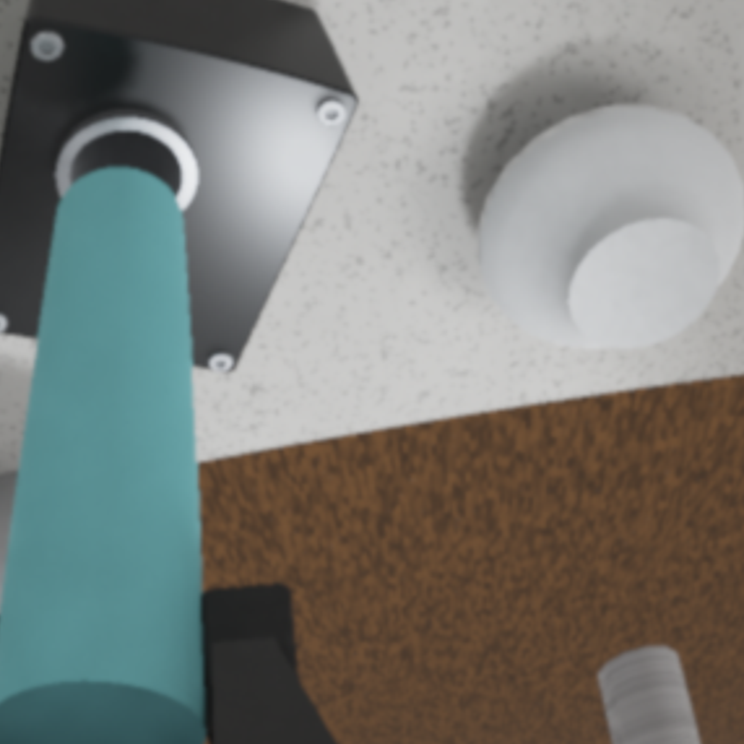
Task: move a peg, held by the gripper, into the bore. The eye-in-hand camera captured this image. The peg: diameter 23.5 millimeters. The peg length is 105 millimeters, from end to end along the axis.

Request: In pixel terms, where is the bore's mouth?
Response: [126, 177]

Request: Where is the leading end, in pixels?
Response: [119, 222]

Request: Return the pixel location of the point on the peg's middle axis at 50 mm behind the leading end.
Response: [111, 393]

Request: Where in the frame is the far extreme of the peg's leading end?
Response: [119, 273]

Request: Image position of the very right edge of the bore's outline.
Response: [183, 178]

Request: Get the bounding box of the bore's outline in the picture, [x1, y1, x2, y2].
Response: [69, 129, 183, 222]

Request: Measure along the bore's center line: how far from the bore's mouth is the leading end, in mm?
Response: 28 mm

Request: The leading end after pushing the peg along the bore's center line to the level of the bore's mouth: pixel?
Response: [120, 150]

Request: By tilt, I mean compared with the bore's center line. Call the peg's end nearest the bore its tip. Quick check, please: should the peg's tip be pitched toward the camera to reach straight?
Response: Yes

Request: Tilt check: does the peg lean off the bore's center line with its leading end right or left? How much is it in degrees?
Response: right, 1°

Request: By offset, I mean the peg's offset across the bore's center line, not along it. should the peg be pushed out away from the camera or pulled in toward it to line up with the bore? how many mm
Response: pushed out away from the camera, 7 mm
